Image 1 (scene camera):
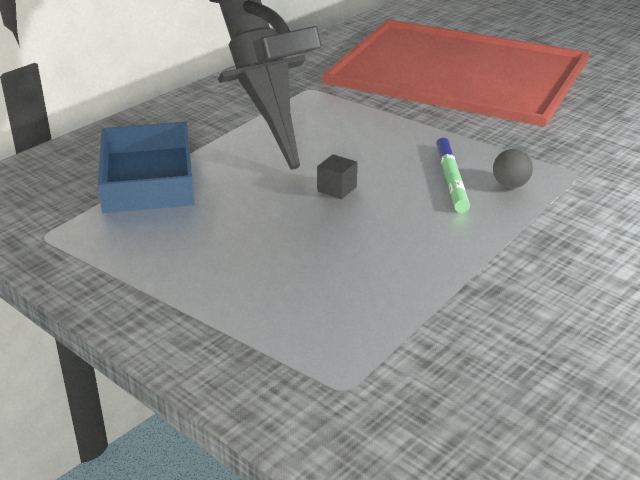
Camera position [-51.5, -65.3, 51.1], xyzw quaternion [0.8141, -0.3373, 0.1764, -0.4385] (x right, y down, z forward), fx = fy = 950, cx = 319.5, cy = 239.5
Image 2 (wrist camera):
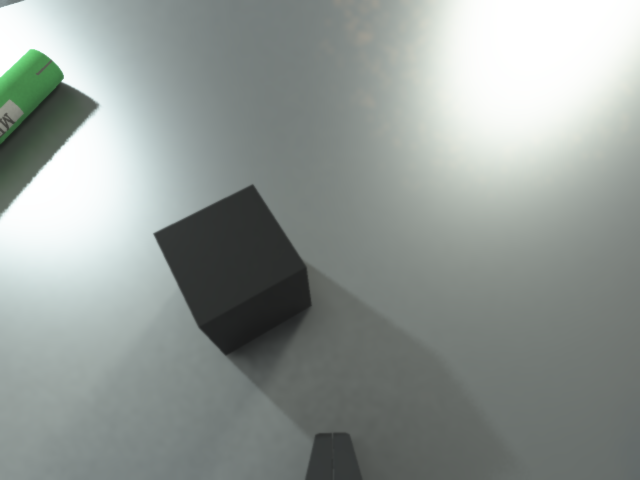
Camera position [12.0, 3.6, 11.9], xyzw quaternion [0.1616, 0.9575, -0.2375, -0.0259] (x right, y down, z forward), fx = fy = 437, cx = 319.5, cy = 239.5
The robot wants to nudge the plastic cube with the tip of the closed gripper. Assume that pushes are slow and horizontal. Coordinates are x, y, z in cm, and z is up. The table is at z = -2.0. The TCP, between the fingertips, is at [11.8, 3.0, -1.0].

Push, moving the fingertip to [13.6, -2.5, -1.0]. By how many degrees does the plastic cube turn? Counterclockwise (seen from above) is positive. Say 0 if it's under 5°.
-36

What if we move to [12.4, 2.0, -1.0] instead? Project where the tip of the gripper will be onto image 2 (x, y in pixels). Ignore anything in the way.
[300, 411]
